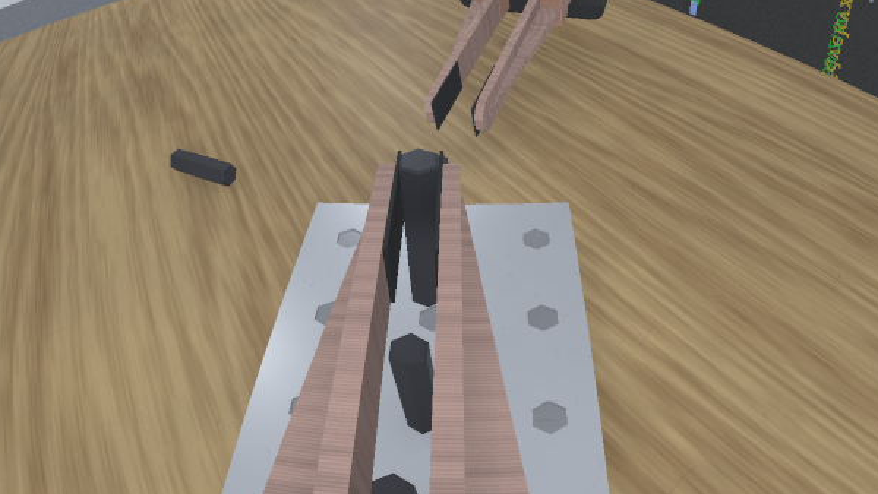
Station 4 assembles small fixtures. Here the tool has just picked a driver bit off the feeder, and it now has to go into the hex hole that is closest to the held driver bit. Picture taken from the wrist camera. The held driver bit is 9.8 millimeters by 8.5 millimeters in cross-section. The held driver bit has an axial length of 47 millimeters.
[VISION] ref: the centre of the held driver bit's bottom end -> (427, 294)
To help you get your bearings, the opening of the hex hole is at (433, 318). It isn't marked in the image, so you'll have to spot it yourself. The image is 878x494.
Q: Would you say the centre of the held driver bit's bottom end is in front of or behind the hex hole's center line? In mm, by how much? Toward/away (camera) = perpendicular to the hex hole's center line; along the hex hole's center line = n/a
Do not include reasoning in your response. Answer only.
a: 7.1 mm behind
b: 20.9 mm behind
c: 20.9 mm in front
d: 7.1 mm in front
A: d

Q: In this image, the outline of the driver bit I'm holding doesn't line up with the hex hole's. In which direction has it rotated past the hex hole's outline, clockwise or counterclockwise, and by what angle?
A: Counterclockwise, 7°.

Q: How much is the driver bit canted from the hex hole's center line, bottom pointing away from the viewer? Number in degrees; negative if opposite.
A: 1

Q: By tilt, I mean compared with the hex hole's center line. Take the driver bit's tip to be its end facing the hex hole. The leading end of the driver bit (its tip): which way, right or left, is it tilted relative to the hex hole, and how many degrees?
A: Left, 2°

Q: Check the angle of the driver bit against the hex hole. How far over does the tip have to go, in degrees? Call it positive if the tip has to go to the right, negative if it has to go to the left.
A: +2°
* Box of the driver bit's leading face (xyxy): [414, 284, 441, 306]
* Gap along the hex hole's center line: 20.5 mm
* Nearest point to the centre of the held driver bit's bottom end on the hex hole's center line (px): (427, 275)
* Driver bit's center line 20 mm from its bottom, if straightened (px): (420, 244)
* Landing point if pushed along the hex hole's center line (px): (434, 336)
